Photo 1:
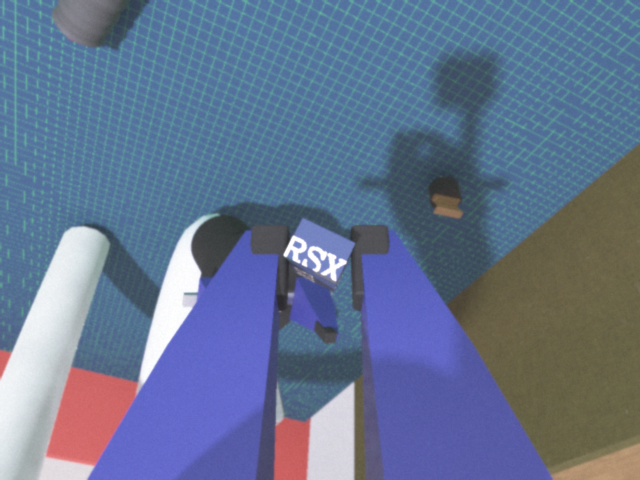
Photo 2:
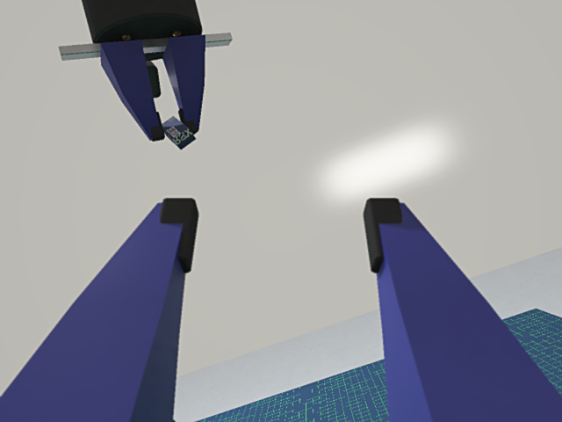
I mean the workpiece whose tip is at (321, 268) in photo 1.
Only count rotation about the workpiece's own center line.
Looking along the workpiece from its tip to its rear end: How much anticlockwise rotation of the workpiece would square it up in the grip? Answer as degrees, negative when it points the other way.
-26.2
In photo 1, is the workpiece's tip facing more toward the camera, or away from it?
away
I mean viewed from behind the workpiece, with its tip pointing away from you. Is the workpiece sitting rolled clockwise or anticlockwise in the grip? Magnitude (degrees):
26.2° clockwise
